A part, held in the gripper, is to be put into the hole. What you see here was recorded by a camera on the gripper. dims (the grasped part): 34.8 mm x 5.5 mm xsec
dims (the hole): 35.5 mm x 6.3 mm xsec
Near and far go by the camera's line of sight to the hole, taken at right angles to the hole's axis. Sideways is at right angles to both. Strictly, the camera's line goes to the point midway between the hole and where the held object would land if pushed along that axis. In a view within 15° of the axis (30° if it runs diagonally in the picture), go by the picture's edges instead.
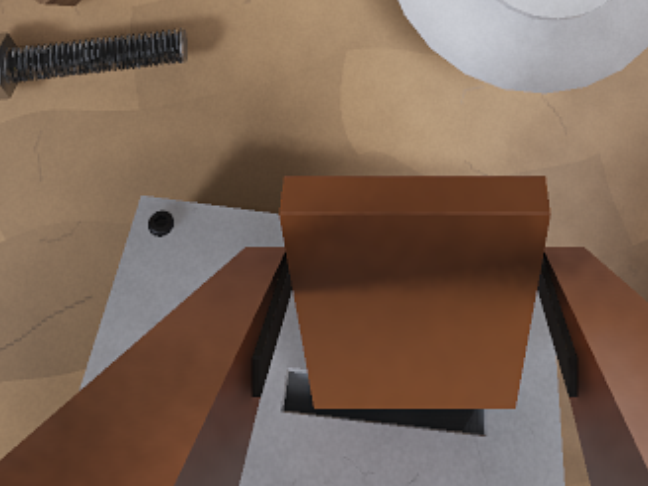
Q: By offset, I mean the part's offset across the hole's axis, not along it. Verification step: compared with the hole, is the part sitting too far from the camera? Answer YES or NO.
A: YES

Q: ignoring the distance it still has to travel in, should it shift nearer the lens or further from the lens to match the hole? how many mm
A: nearer the lens, 2 mm

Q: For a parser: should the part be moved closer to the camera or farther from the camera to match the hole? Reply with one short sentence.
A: It should be moved closer to the camera.

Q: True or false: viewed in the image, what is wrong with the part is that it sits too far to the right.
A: True

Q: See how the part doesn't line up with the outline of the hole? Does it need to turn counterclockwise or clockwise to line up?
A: clockwise

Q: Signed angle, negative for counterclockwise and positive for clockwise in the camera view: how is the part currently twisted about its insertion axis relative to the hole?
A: -2.9°

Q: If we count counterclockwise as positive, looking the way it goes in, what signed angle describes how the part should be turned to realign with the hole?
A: -2.9°

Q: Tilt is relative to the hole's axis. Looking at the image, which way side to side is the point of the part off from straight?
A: Right

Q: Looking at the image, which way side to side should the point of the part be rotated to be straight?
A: Left

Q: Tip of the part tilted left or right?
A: Right
